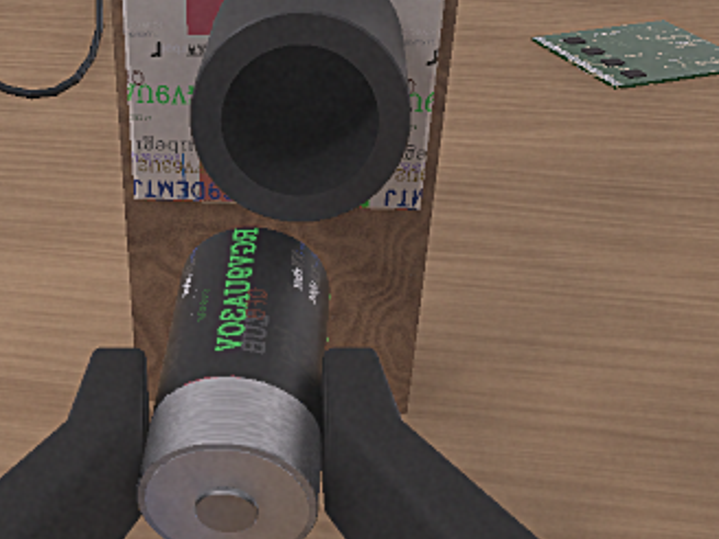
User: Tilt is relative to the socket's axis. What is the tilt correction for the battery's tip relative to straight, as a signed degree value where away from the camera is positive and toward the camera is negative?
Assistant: +7°

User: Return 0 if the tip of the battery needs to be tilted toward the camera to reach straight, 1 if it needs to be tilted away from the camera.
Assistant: 1

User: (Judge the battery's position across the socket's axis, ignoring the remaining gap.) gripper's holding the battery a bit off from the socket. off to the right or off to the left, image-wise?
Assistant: to the left

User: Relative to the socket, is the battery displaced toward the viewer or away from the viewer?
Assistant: Away from the viewer
